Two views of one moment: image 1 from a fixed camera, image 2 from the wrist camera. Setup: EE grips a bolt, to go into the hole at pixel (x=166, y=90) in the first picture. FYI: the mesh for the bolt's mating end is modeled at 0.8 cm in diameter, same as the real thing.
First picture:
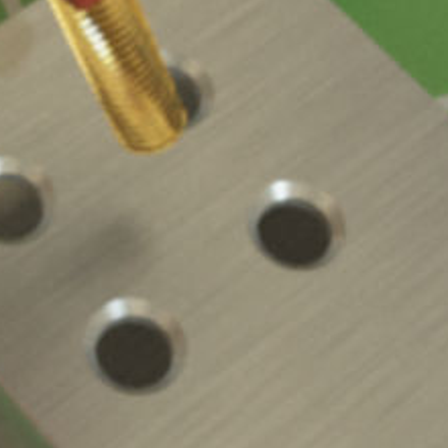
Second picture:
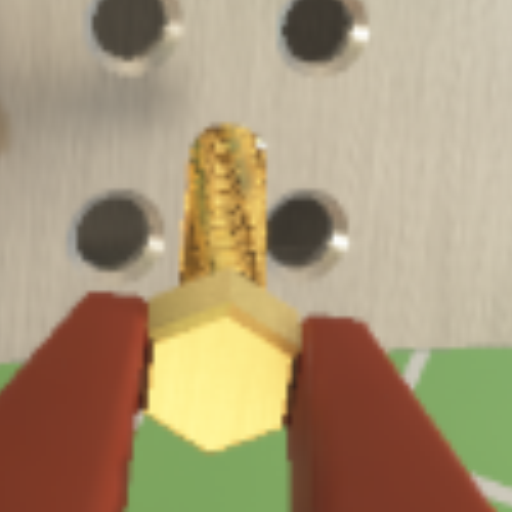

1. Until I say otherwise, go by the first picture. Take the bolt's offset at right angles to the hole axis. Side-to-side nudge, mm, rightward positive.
0.8 mm

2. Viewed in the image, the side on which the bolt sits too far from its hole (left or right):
Left

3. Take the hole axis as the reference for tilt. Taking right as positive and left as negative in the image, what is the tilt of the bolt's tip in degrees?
21°

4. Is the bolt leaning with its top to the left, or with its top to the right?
Top to the left

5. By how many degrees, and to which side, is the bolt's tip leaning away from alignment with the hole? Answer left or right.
21 degrees, right

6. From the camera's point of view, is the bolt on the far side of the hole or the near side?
The near side

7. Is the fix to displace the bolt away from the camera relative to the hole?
Yes
